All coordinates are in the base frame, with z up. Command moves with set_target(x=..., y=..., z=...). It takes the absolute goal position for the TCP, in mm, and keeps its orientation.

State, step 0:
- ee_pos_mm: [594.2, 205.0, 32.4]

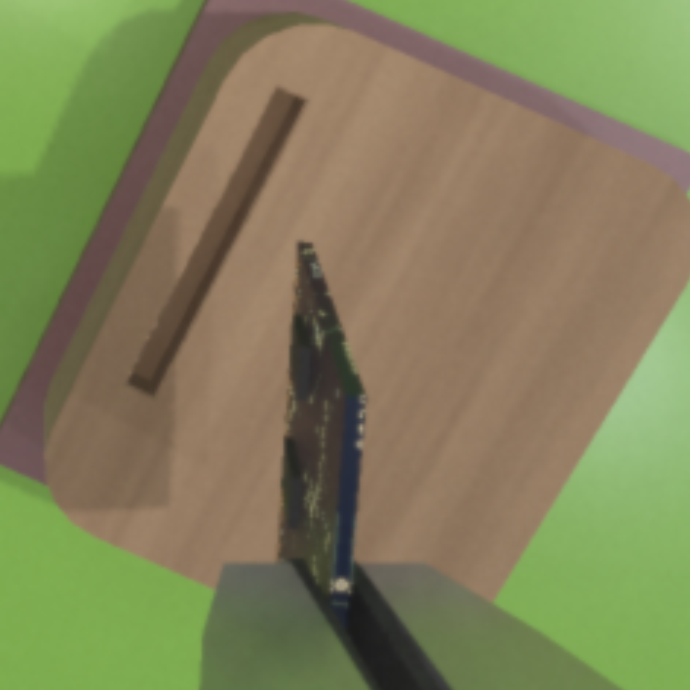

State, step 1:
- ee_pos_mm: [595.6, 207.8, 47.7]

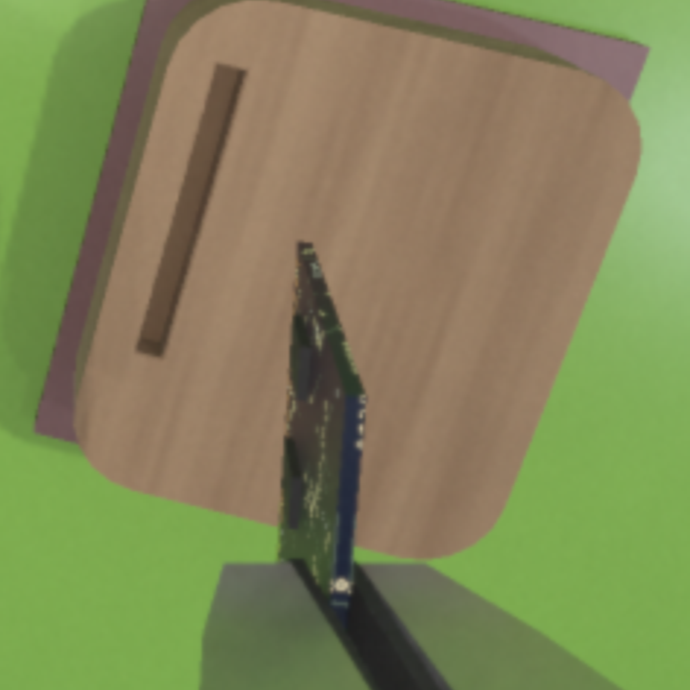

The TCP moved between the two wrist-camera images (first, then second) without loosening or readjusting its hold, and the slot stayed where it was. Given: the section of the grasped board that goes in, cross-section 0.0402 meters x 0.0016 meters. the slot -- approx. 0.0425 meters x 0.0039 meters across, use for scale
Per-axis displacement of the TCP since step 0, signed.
[1.4, 2.8, 15.3]
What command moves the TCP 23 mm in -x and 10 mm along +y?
set_target(x=572.6, y=217.8, z=47.7)
